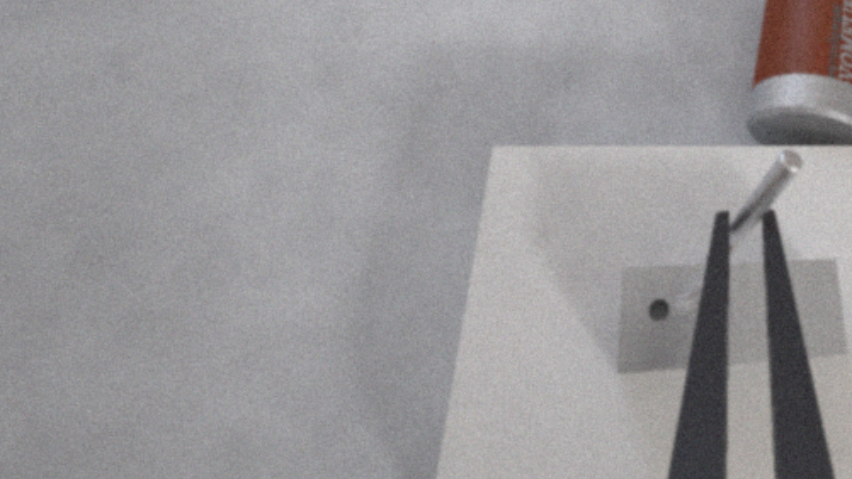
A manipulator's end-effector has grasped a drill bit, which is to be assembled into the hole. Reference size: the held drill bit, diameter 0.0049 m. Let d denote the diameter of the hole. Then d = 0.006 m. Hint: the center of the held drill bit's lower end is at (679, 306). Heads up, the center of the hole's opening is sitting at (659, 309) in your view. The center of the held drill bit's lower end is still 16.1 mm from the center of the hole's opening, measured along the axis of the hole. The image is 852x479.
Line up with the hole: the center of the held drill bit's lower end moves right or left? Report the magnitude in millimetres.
left, 5 mm
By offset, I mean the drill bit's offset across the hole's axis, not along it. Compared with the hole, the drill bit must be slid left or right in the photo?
Left
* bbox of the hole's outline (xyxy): [648, 298, 669, 321]
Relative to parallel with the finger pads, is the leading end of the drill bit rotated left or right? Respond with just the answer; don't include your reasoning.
left
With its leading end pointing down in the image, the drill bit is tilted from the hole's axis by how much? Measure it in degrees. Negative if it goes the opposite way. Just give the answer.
16
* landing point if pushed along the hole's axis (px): (674, 312)
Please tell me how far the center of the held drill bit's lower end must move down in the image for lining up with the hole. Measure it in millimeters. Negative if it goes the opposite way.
-1
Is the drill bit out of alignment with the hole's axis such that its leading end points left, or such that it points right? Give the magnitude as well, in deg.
left, 12 degrees
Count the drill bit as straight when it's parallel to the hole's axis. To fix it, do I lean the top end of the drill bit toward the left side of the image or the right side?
Left side
